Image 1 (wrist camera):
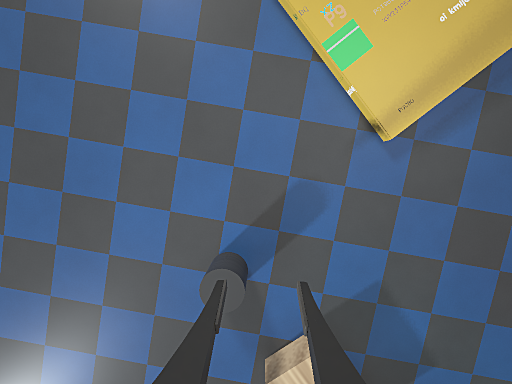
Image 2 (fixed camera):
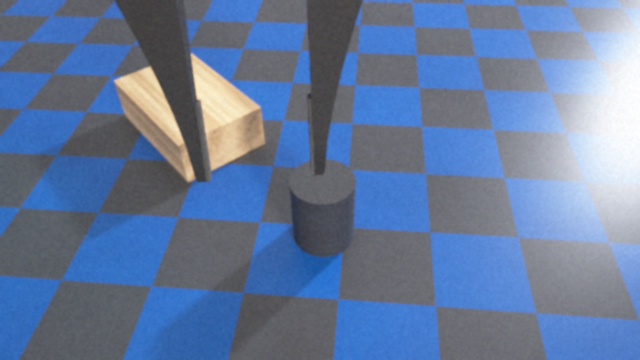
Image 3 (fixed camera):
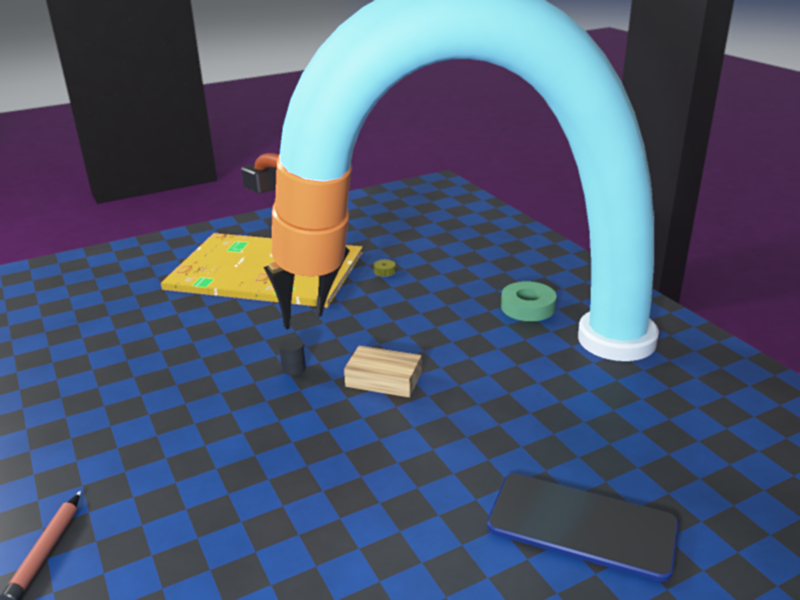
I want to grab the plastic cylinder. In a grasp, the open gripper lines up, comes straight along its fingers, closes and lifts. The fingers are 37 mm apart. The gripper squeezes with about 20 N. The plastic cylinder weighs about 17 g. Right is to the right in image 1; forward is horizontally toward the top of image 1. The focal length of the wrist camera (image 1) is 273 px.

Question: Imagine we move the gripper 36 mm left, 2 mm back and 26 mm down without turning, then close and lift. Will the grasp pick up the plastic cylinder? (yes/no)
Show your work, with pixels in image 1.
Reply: Open fingertips: (176, 269) and (234, 270)
Their height above the table: 21 mm
Way in: a finger hits the plastic cylinder at (233, 286).
Answer: no
